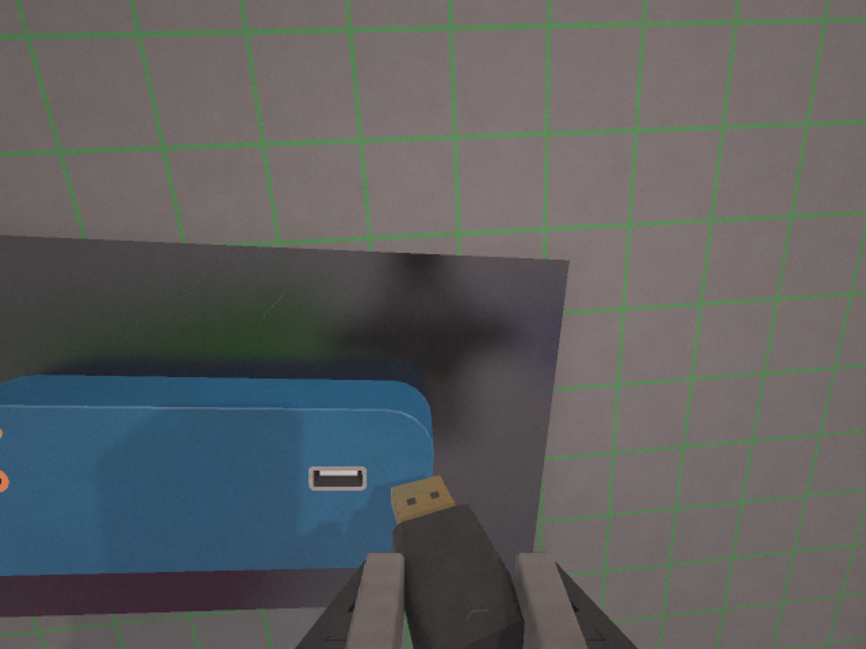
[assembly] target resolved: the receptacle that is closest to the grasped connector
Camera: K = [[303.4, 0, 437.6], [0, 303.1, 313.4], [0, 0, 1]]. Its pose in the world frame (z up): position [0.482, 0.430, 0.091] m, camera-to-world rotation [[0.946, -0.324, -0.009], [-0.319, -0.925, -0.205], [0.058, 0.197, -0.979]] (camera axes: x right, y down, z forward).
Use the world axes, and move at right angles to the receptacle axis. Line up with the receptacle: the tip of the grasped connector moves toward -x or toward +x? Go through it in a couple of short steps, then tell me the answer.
Move to the right ≈ -19.3 mm, along [0.86, -0.51, 0.00]
Move further from the camera ≈ 6.2 mm, along [-0.51, -0.86, 0.00]
x: -19.3 × 0.86 + 6.2 × -0.51 = -19.8 mm
Answer: -x

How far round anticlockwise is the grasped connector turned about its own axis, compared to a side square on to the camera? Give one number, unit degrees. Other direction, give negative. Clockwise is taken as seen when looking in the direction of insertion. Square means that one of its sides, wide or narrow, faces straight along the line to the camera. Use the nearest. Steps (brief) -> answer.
Across its leading end, its midline runs from (390, 495) to (439, 482)
Square to the camera, that would run from (392, 502) to (438, 476)
So it's rolled about 17° clockwise
Answer: -17

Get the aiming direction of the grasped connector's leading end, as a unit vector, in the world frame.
[-0.28, 0.08, -0.96]

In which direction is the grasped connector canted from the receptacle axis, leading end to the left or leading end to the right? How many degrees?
16° left

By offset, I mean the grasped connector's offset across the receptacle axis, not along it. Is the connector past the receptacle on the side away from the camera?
No

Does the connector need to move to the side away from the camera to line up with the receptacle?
Yes

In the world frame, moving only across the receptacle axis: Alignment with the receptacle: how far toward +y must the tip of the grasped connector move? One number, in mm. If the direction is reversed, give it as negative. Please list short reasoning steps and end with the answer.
Move to the right ≈ -19.3 mm, along [0.86, -0.51, 0.00]
Move further from the camera ≈ 6.2 mm, along [-0.51, -0.86, 0.00]
y: -19.3 × -0.51 + 6.2 × -0.86 = 4.5 mm
Answer: 4.5

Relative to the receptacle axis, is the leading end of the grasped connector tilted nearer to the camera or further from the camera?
Further

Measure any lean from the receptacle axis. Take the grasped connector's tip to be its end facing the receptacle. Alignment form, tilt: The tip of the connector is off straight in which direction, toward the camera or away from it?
The tip is off straight by 5° away from the camera.

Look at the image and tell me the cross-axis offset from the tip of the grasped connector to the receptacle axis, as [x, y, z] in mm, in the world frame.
[-19.8, 4.4, 0.0]

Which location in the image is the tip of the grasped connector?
(416, 488)

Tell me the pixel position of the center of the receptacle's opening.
(337, 478)

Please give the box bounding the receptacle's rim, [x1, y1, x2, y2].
[312, 470, 362, 486]

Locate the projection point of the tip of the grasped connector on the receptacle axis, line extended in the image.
(329, 500)

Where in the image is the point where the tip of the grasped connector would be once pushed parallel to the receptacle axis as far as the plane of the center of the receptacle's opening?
(416, 468)
